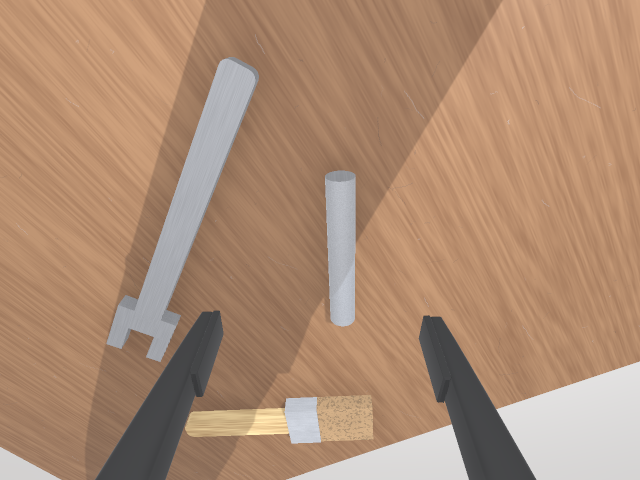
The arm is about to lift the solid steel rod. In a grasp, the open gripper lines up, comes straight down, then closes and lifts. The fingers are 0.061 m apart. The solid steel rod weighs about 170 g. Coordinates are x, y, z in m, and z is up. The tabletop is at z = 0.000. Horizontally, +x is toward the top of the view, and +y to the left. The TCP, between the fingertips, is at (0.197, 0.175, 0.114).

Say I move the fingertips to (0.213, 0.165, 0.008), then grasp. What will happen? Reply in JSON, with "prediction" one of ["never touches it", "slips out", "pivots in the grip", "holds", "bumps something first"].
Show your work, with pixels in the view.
Open fingertips: (285, 160) and (400, 162)
Their height above the table: 0.008 m
Way in: clear.
Between the pads: nothing. They close 0.003 m to the side of it.
Answer: {"prediction": "never touches it"}
